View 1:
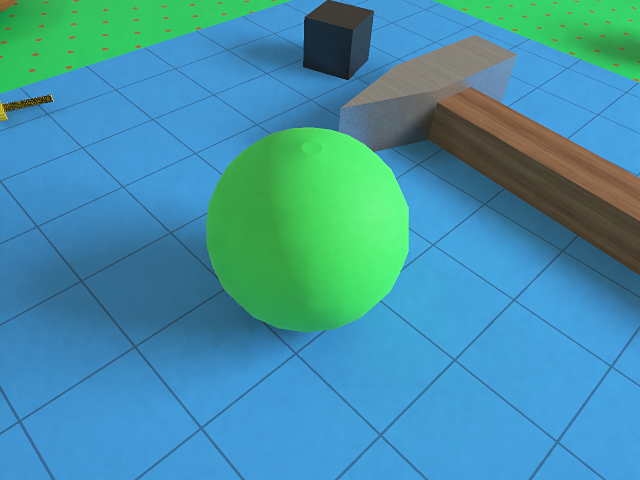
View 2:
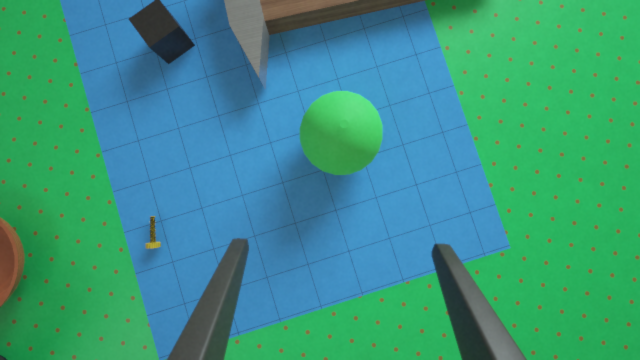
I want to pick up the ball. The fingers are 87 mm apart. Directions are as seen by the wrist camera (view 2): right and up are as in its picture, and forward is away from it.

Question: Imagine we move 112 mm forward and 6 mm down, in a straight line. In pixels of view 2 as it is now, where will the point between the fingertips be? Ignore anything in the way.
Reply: (331, 222)

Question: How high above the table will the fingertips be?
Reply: 16 mm

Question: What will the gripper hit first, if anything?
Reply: Nothing

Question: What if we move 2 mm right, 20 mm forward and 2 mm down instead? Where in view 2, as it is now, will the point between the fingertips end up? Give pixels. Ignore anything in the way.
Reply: (341, 241)

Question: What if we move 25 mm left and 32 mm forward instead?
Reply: (293, 233)
